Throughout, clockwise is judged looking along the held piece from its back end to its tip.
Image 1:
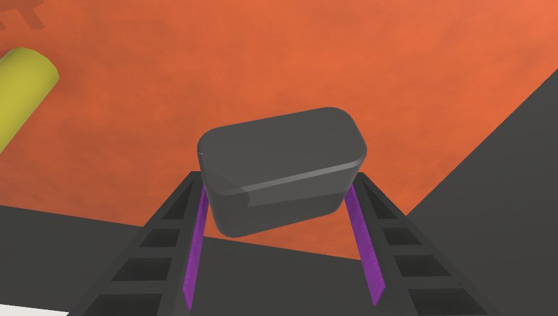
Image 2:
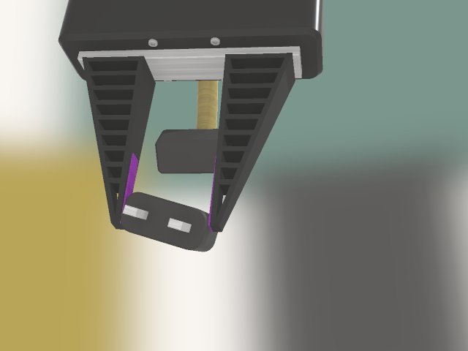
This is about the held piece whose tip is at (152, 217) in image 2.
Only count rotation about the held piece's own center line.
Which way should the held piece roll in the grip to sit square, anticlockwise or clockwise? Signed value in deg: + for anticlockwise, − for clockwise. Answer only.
-15

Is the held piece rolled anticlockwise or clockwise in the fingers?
Anticlockwise

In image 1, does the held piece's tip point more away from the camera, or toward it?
Away
